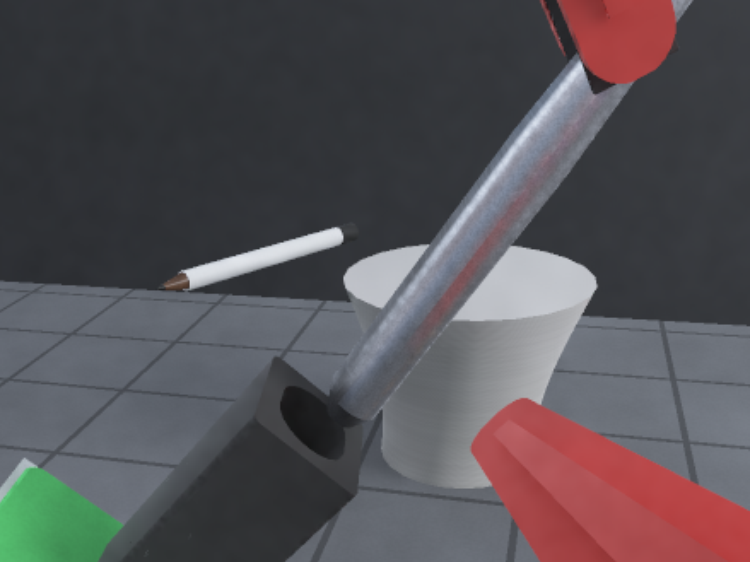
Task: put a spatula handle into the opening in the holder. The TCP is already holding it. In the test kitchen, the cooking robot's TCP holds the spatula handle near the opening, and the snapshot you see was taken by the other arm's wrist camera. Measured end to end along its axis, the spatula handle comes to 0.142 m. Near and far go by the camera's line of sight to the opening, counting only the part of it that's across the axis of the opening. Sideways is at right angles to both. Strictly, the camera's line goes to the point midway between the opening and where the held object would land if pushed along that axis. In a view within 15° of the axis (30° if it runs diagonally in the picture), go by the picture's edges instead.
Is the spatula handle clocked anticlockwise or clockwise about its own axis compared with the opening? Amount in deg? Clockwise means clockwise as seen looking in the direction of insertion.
0°
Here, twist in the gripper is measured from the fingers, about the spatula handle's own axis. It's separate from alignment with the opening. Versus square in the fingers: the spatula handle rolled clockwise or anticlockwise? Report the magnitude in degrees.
0°
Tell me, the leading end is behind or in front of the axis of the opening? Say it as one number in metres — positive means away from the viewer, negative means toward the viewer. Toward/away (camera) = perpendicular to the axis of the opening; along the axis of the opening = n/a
+0.0080
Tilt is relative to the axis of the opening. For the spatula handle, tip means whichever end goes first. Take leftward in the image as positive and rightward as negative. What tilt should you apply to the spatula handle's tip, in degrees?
7°
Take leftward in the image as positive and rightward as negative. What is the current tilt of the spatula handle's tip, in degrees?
-7°
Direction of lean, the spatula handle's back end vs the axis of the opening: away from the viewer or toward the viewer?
toward
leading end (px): (340, 413)
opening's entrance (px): (313, 421)
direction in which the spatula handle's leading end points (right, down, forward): [-0.53, 0.68, 0.50]
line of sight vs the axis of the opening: 66°
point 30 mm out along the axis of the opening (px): (443, 288)
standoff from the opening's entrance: 0.0011 m
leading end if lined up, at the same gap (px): (318, 417)
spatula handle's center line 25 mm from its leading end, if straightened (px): (443, 308)
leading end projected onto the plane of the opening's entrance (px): (336, 417)
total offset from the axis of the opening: 0.0083 m
